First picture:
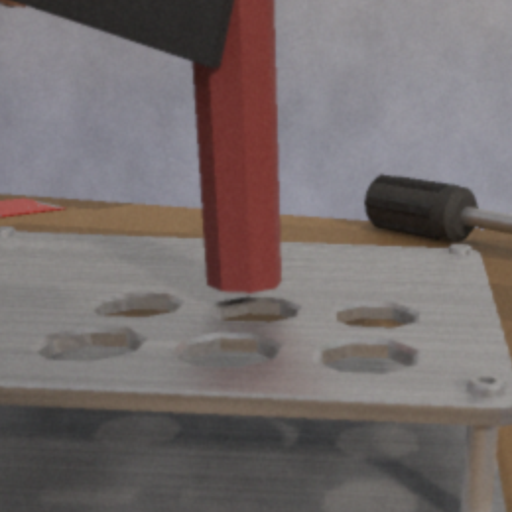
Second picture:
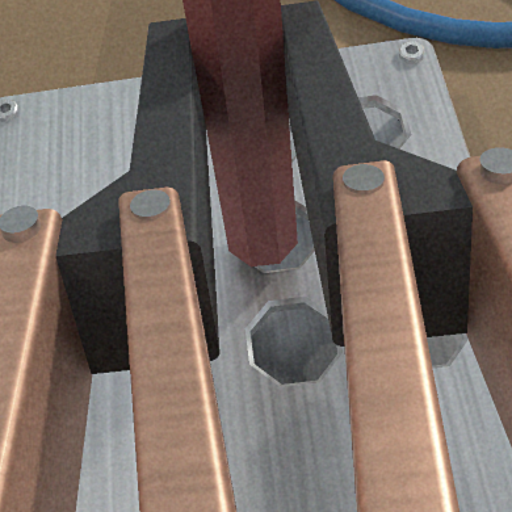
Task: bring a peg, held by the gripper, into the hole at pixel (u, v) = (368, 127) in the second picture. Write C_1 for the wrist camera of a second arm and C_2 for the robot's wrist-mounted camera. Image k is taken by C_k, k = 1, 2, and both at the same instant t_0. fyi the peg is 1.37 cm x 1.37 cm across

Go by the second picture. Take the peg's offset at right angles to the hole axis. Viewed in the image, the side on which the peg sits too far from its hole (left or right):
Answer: Left
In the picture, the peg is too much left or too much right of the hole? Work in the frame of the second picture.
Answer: Too much left
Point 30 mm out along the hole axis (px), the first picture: (369, 170)
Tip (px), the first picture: (244, 283)
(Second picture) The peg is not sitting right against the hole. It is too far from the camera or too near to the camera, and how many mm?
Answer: Too near to the camera, by 29.4 mm.
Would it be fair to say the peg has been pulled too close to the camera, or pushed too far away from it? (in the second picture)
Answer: pulled
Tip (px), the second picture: (261, 235)
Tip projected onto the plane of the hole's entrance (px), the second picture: (263, 246)
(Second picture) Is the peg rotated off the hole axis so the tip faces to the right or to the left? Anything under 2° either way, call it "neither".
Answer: neither
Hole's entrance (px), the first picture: (366, 354)
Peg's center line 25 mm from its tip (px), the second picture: (252, 162)
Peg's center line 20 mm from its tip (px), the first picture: (240, 179)
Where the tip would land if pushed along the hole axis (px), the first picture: (245, 304)
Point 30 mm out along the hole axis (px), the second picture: (370, 34)
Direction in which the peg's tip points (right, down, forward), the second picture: [0.13, 0.63, 0.76]
